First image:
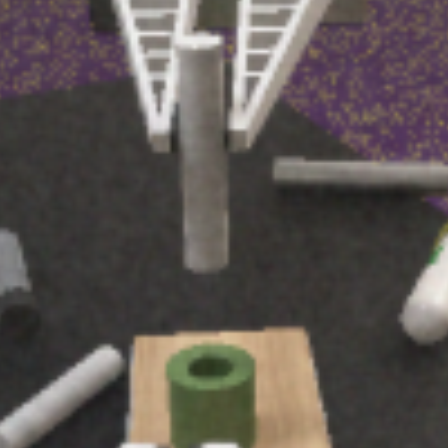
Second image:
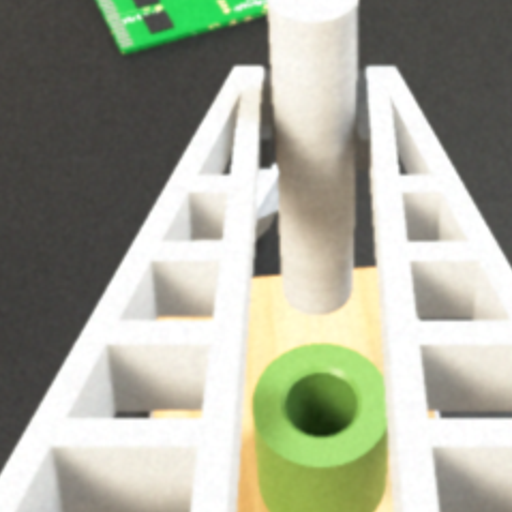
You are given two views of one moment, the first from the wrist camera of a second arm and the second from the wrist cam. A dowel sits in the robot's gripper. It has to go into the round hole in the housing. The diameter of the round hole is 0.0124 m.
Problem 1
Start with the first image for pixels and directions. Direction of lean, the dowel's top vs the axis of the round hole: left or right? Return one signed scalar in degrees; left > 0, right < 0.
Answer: 0
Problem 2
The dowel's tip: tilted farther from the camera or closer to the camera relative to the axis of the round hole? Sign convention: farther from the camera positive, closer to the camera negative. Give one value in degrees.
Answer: 0
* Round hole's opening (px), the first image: (210, 365)
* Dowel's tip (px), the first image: (207, 262)
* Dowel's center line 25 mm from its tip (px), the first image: (203, 168)
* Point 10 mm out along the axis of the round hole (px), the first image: (209, 332)
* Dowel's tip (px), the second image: (317, 287)
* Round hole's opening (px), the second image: (321, 401)
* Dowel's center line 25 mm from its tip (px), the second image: (315, 172)
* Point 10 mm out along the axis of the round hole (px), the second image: (320, 366)
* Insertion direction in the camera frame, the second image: [0.01, 0.78, 0.62]
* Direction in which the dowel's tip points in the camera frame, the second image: [0.01, 0.78, 0.62]
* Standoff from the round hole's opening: 30.5 mm
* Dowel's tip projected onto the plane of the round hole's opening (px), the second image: (319, 400)
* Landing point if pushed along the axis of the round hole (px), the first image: (211, 365)
